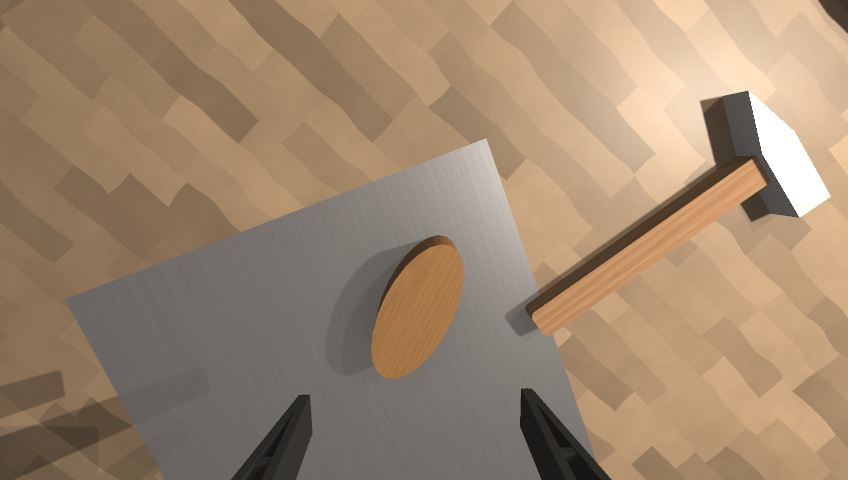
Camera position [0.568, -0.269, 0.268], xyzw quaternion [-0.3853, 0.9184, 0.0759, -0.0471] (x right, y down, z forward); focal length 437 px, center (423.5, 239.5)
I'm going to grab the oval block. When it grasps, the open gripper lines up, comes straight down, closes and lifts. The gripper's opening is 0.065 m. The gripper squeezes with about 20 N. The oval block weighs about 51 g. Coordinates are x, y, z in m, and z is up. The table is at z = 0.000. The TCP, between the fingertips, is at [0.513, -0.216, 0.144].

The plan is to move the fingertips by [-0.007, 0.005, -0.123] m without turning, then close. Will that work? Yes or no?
Yes
